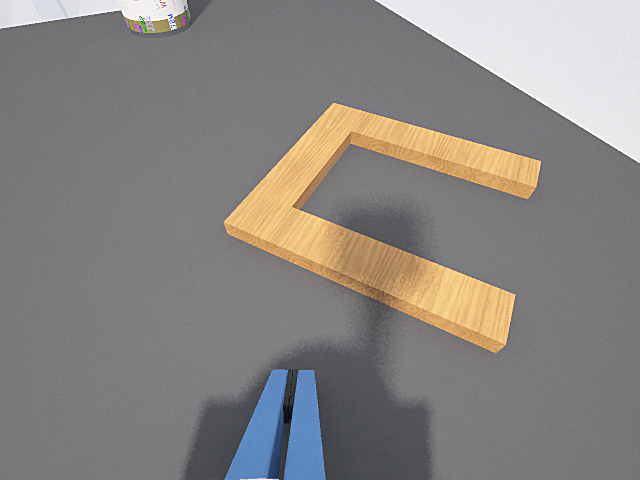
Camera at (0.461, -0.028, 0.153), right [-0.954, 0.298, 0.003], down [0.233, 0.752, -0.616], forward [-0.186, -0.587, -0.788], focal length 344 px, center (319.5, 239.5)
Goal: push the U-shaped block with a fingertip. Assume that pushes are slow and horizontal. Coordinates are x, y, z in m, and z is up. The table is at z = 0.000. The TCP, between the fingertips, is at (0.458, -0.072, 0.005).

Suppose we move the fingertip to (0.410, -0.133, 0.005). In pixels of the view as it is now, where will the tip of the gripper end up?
(350, 239)

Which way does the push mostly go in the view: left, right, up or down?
up

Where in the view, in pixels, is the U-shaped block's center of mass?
(373, 188)

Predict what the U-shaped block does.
It slides along with almost no turn.
